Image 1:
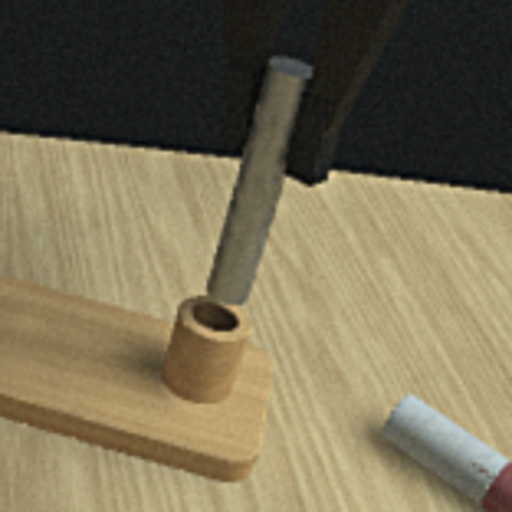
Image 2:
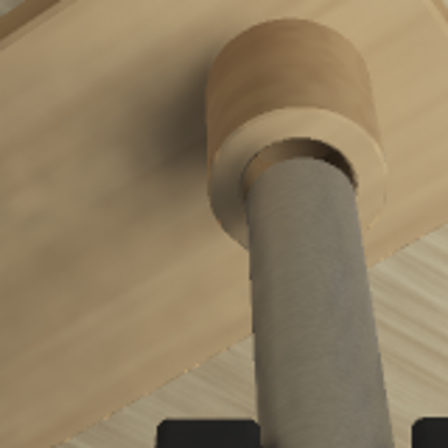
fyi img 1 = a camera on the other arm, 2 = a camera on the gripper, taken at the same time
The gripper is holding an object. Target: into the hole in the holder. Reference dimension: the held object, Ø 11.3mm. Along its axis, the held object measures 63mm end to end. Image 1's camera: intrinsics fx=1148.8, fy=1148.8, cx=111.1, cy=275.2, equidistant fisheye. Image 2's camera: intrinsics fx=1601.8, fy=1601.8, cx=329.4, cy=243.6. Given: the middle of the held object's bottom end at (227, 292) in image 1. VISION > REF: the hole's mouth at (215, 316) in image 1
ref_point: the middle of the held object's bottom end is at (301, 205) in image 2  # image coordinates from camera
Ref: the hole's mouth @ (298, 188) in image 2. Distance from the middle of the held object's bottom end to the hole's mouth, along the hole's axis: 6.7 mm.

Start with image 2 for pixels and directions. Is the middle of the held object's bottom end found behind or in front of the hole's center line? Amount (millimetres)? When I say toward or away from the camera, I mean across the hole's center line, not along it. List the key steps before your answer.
Image 2: tip at (301, 205), hole at (298, 188)
Image 1: tip at (227, 292), hole at (215, 316)
Let g be the gap along the axis, d the offset away from image 2's camera, and s the offset to the right in image 2
s ≈ 0.1 mm
In image 2 it looks 1.7 mm out along the axis: 0.54 g + 0.84 d = 1.7
In image 1 it looks 6.7 mm out along the axis: 0.84 g - 0.48 d - 0.25 s = 6.7
Solving: g = 6.7 mm, d = -2.3 mm
=> 2.3 mm in front
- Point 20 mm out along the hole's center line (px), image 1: (234, 251)
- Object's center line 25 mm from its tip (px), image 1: (252, 208)
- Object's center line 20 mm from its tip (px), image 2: (313, 322)
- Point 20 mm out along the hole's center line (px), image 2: (309, 298)
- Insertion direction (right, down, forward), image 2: [-0.07, -0.56, 0.82]
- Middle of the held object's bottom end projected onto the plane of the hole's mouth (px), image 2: (297, 170)
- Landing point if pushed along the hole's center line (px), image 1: (220, 314)
